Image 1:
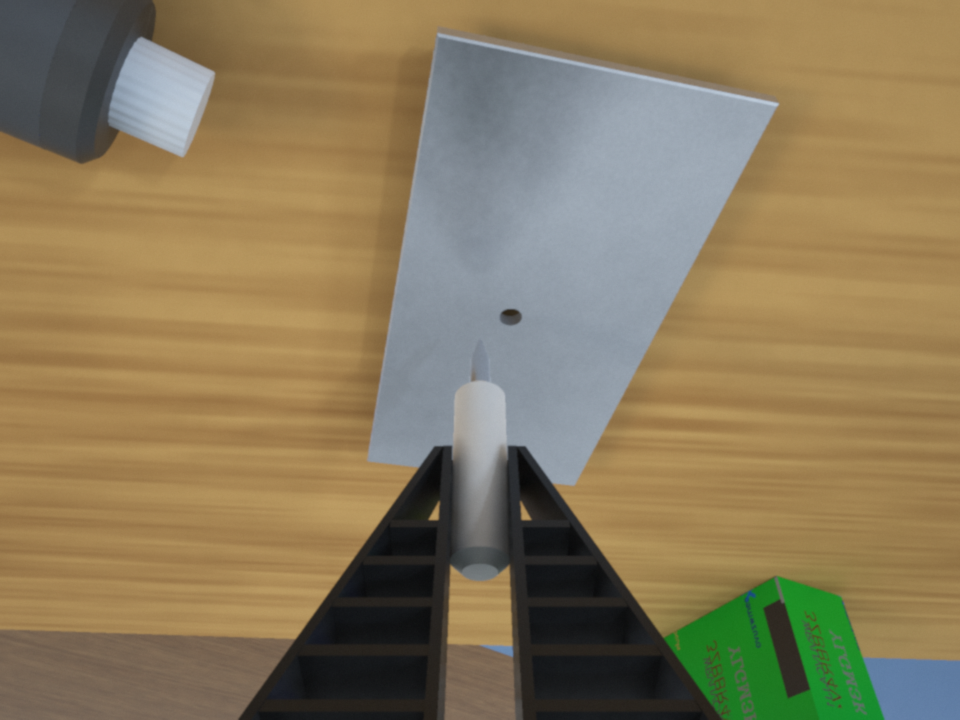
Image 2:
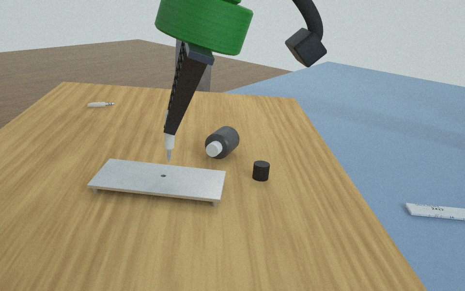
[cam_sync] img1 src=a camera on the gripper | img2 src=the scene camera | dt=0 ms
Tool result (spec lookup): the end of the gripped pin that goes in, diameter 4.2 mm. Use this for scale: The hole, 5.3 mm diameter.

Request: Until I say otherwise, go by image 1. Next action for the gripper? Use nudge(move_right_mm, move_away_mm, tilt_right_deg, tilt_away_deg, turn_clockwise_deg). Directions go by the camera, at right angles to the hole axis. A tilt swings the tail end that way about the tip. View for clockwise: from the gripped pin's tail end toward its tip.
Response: nudge(6.9, 4.9, 0, 0, 0)

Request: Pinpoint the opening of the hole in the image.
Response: [510, 317]

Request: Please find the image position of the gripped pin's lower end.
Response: [480, 339]

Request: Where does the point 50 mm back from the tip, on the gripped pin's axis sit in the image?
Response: [480, 552]

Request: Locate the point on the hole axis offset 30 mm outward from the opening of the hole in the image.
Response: [514, 420]

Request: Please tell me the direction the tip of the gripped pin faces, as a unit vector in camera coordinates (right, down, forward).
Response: [0.00, -0.73, 0.68]

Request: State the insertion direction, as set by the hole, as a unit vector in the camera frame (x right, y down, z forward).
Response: [0.00, -0.73, 0.68]

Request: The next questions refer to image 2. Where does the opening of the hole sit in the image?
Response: [163, 175]

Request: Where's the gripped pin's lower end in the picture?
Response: [168, 162]

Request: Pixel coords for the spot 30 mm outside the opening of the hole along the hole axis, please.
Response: [164, 147]

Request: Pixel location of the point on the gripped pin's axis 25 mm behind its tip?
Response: [169, 138]

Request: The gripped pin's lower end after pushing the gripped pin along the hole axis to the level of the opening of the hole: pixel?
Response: [168, 172]

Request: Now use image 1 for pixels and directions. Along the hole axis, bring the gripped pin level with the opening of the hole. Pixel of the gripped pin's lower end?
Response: [480, 301]

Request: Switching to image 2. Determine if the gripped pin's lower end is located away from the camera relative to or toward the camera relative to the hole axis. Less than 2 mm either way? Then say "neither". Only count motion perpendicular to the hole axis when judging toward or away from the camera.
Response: Away

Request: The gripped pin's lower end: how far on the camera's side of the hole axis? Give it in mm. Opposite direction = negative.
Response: -7
